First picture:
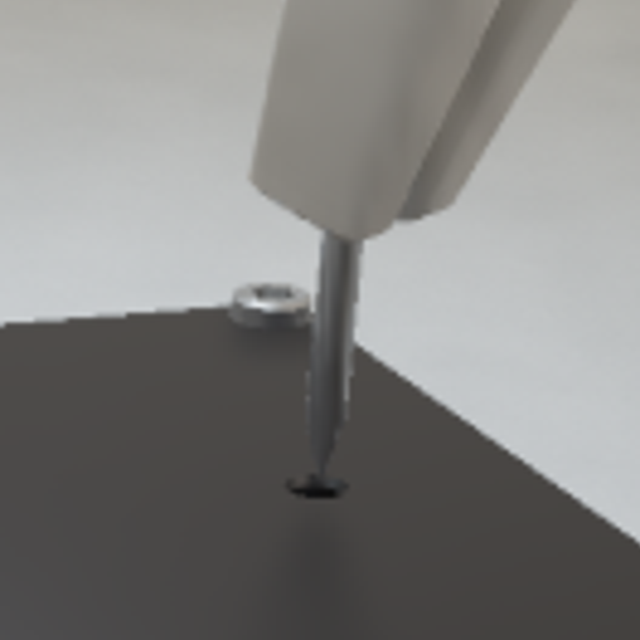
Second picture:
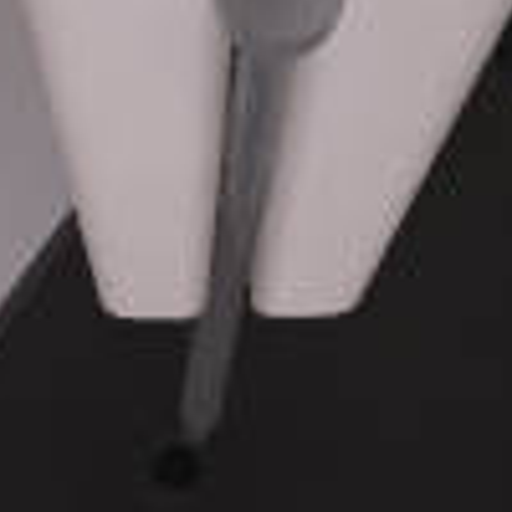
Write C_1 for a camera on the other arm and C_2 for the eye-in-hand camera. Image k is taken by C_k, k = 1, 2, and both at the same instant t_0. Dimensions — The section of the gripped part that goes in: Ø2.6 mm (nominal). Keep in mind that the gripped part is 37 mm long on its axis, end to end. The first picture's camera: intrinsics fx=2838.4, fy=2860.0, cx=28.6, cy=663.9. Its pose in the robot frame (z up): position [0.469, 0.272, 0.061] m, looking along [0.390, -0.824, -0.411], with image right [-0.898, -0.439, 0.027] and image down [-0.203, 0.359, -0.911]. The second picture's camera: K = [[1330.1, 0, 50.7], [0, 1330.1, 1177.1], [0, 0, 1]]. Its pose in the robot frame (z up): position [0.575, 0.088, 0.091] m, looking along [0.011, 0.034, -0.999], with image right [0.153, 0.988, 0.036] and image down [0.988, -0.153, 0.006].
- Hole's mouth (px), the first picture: (317, 486)
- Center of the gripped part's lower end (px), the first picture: (319, 474)
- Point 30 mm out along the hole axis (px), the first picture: (351, 19)
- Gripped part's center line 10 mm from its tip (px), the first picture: (334, 323)
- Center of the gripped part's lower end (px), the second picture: (193, 443)
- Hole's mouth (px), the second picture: (179, 461)
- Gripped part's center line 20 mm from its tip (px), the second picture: (231, 245)
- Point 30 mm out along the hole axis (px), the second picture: (260, 133)
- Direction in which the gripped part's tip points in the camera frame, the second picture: [0.00, 0.00, 1.00]
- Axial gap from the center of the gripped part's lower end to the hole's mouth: 0.001 m
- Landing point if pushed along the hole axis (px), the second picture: (191, 452)
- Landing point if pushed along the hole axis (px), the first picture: (318, 492)
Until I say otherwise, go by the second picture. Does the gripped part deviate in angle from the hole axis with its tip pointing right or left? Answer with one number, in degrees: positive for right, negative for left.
2.3
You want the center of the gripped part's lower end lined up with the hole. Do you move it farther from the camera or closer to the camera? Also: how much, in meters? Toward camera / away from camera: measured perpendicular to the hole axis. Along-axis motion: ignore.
0.001 m closer
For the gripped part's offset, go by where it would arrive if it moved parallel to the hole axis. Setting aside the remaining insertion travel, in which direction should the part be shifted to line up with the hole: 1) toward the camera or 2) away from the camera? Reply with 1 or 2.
1
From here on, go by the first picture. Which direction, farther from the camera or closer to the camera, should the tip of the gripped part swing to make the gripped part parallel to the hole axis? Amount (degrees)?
1.9 degrees farther
